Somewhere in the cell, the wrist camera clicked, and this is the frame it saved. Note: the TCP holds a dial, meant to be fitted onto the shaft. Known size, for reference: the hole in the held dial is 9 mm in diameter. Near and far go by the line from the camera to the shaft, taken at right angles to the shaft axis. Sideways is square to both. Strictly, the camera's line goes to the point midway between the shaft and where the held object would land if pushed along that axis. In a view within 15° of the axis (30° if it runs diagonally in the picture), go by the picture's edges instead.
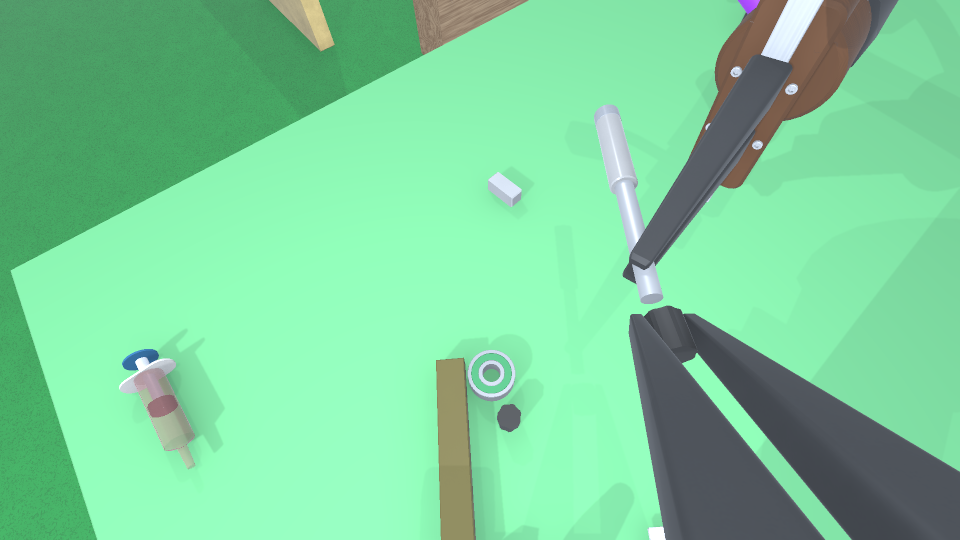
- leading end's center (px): [660, 316]
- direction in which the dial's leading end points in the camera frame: [-0.05, -0.78, 0.62]
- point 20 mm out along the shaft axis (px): [663, 345]
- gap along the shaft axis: 8 mm
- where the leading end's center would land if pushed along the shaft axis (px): [656, 299]
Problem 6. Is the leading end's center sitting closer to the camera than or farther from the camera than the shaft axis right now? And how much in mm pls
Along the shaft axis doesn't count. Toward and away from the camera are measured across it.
farther, 1 mm
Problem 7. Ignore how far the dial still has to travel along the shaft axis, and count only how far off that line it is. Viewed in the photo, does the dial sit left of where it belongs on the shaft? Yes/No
No
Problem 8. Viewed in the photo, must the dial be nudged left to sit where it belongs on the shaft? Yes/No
Yes
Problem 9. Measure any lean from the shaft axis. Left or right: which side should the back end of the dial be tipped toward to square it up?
Left
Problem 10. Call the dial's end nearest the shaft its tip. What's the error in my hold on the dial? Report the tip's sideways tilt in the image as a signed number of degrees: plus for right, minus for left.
-5°
